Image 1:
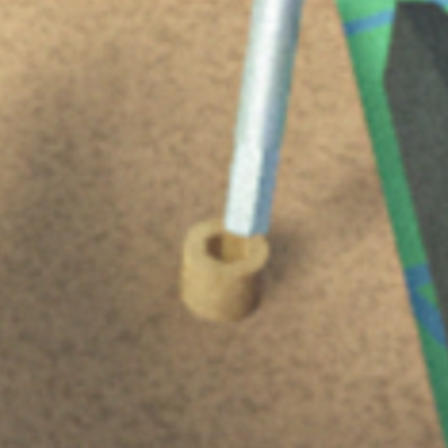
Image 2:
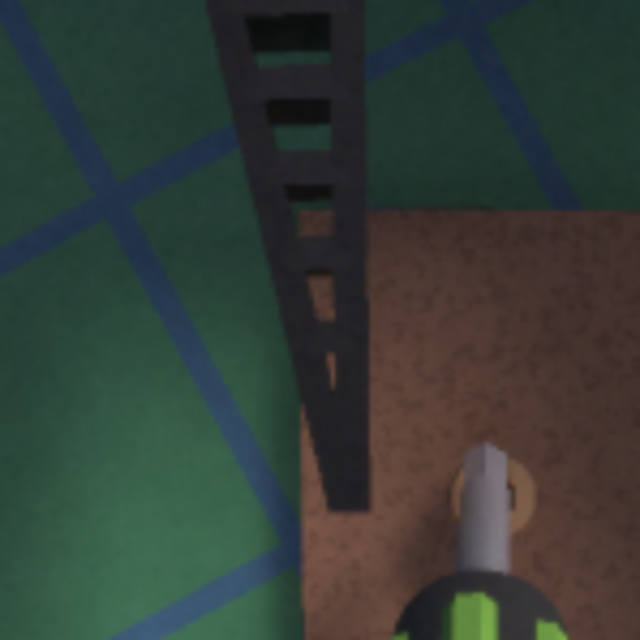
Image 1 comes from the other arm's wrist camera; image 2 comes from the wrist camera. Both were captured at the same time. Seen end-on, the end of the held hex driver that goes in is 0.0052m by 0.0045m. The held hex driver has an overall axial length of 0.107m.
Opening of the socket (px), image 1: (225, 247)
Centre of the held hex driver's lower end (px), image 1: (245, 229)
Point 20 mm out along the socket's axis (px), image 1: (238, 108)
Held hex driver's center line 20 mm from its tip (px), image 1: (271, 53)
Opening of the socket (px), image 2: (493, 496)
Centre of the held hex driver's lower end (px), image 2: (485, 463)
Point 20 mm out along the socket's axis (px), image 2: (512, 494)
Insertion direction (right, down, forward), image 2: [-0.08, -0.15, 0.99]
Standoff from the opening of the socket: 6.1 mm
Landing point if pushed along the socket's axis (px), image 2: (480, 464)
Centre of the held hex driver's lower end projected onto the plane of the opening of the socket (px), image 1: (241, 269)

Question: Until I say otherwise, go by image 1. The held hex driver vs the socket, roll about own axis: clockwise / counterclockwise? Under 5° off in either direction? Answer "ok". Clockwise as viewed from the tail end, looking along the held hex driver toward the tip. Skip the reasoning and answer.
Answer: ok

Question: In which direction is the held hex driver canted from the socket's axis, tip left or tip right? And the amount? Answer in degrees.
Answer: Left, 3°

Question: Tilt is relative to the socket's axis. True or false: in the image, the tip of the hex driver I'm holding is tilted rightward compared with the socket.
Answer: False

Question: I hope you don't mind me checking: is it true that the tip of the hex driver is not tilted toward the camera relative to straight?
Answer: No

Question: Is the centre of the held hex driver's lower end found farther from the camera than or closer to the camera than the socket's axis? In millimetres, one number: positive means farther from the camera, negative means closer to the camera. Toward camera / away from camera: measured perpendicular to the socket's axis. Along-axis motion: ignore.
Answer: -3.3

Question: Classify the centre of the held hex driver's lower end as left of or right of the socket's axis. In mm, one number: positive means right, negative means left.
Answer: +2.0

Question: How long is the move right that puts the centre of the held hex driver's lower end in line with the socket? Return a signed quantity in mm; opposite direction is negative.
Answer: -2.0

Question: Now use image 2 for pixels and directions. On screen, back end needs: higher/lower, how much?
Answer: Higher, 22°

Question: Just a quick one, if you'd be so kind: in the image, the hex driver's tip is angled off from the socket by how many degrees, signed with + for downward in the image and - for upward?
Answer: -22°

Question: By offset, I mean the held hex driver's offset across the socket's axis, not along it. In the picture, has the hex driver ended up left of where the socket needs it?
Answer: Yes

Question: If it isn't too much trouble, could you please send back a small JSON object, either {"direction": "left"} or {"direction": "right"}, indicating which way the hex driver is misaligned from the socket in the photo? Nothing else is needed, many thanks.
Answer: {"direction": "left"}
